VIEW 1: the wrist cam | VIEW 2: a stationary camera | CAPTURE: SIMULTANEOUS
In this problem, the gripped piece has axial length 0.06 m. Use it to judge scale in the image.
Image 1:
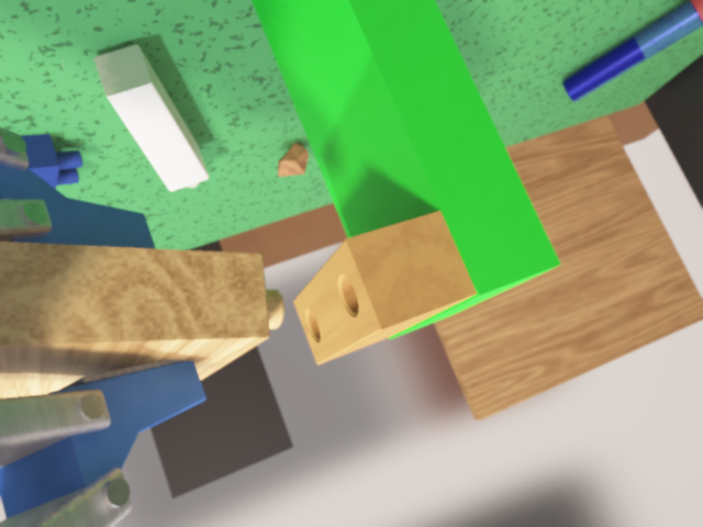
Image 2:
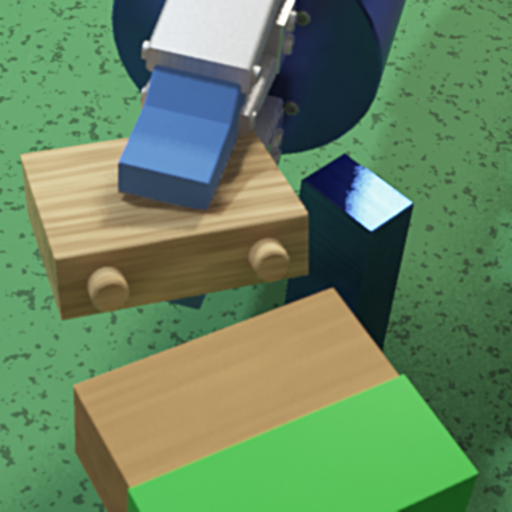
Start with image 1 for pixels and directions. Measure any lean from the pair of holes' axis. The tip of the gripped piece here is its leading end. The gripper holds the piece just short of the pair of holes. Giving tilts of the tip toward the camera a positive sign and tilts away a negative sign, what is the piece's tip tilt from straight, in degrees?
-10.4°
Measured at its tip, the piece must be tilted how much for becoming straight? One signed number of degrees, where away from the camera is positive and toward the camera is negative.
-10.4°
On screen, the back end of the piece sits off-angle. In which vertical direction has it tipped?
Up
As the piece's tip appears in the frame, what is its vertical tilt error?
Tip tilted down
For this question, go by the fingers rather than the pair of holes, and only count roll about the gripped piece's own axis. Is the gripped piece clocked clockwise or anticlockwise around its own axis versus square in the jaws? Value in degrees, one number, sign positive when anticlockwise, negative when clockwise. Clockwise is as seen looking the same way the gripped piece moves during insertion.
-1.0
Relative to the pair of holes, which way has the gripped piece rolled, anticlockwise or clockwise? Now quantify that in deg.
Anticlockwise, 0.6°
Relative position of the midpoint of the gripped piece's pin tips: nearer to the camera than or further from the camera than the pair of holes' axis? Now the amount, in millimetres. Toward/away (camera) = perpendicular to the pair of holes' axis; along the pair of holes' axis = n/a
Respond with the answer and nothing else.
Nearer, 9.5 mm
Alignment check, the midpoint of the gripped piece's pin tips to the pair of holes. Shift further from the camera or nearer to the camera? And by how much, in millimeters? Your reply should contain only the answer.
Further, 9.5 mm
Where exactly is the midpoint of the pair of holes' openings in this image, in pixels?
(328, 312)
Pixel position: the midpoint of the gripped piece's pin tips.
(249, 329)
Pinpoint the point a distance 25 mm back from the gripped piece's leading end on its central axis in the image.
(147, 331)
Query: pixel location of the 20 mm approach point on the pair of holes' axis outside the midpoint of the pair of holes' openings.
(263, 335)
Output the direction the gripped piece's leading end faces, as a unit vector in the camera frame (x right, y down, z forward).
[0.87, 0.04, 0.50]
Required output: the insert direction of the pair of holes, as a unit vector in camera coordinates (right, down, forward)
[0.88, -0.28, 0.38]
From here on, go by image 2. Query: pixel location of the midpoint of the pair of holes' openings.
(205, 367)
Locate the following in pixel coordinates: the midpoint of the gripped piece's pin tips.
(193, 282)
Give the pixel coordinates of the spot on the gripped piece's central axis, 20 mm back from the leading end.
(173, 239)
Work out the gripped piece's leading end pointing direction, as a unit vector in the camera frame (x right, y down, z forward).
[0.31, 0.47, -0.83]
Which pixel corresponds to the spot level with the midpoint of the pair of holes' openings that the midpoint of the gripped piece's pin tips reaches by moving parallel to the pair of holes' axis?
(243, 357)
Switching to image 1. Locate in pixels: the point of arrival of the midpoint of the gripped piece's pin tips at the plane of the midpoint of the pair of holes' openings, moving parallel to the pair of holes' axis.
(335, 299)
